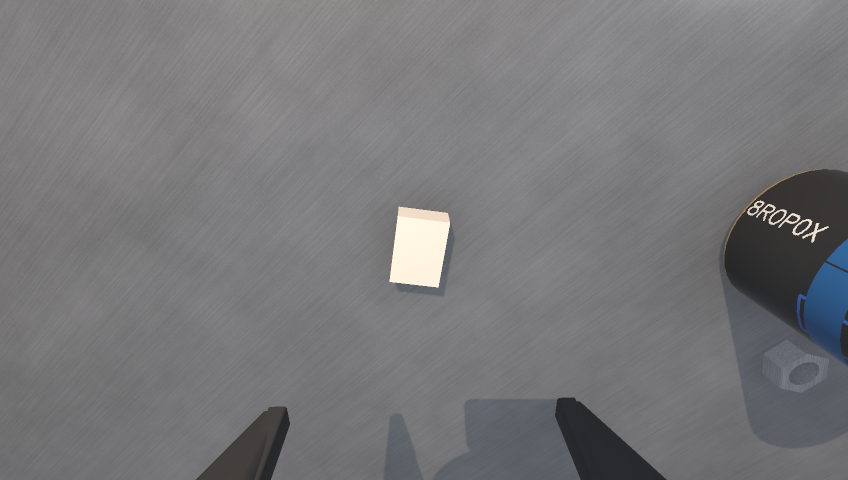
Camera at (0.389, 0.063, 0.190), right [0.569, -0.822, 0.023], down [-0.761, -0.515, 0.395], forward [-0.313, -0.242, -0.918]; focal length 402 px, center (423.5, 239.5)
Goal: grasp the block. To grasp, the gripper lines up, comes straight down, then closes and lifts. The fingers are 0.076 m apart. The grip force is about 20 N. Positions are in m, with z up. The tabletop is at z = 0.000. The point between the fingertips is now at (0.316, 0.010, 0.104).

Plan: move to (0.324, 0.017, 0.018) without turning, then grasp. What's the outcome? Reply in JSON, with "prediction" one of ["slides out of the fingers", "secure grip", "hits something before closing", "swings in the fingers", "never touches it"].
{"prediction": "never touches it"}

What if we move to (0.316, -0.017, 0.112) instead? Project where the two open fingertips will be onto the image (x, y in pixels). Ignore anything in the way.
(366, 474) and (633, 465)

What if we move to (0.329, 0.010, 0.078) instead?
(329, 328) and (556, 321)
